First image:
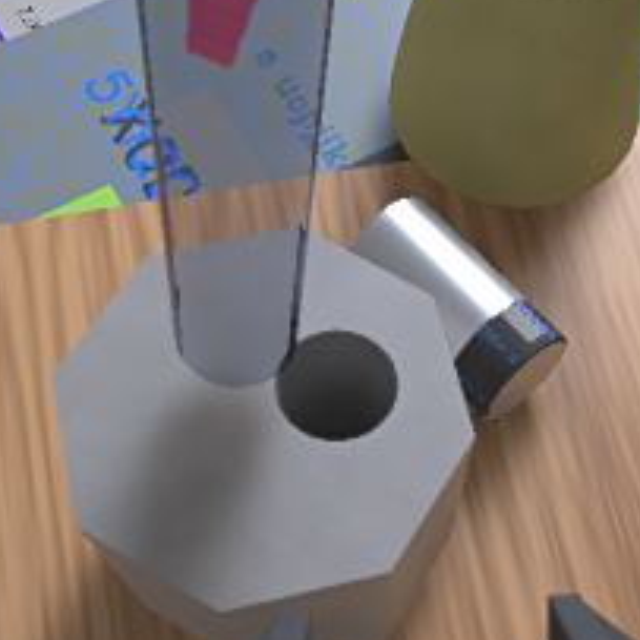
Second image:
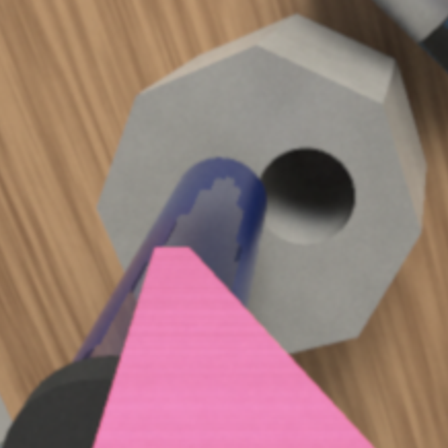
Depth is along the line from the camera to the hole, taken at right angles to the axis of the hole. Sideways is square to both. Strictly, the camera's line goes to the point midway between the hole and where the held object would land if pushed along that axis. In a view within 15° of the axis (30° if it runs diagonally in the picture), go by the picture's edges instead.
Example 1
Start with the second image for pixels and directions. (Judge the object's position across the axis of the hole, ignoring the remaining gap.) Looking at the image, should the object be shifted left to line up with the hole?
No

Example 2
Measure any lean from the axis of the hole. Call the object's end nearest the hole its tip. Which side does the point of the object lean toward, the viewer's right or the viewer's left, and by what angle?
The viewer's left, 5°

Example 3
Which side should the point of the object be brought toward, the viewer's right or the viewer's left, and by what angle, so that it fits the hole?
The viewer's right, 5°

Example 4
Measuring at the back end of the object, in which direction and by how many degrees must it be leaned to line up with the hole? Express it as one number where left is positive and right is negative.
+5°

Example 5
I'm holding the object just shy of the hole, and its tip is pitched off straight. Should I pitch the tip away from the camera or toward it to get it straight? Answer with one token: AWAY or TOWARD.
TOWARD

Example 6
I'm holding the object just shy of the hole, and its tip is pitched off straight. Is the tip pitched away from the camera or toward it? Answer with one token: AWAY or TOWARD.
AWAY

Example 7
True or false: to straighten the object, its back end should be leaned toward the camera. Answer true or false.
false
